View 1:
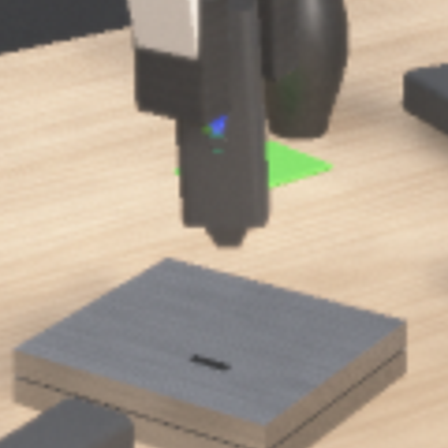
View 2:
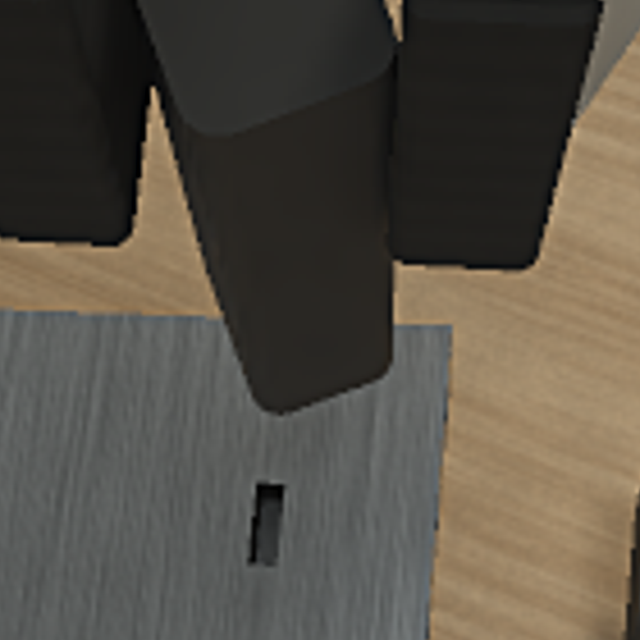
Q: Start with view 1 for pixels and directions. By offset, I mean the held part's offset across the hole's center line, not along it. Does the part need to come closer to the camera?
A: No.
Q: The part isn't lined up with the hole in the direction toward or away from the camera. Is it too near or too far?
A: Too near
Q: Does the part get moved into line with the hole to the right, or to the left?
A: left
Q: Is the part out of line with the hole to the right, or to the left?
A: right
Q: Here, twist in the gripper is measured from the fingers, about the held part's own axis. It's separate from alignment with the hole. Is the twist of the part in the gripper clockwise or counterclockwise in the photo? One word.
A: counterclockwise
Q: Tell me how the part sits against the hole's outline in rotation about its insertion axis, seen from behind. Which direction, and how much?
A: Counterclockwise, 25 degrees
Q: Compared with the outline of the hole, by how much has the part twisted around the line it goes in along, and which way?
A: Anticlockwise, 25°.
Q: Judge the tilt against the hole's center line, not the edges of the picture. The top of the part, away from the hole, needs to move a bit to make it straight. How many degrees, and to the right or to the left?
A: 4° to the right
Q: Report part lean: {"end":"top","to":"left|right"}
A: {"end":"top","to":"left"}
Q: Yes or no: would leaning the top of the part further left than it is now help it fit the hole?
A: no
